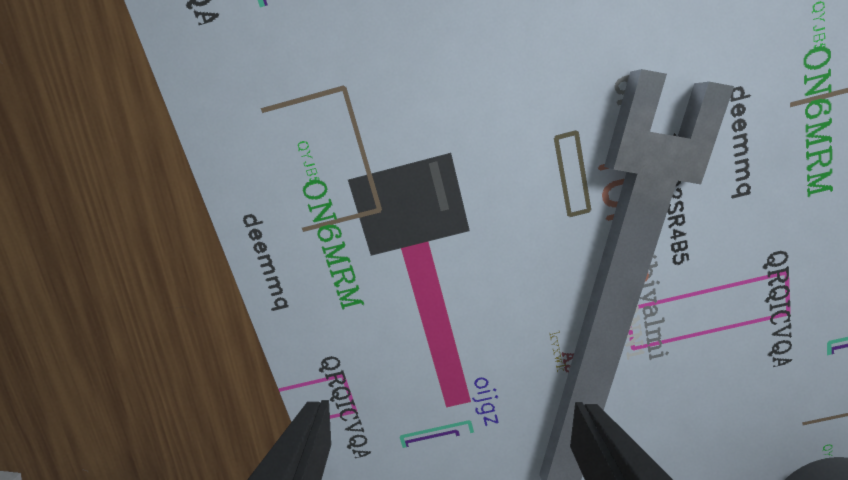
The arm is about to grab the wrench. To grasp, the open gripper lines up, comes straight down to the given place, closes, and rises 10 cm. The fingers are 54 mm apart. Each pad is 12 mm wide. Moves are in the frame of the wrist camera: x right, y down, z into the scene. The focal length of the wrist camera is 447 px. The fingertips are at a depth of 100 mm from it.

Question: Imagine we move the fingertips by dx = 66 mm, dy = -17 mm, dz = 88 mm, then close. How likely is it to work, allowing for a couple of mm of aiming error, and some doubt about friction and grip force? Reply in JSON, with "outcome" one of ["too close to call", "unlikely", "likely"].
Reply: {"outcome": "likely"}
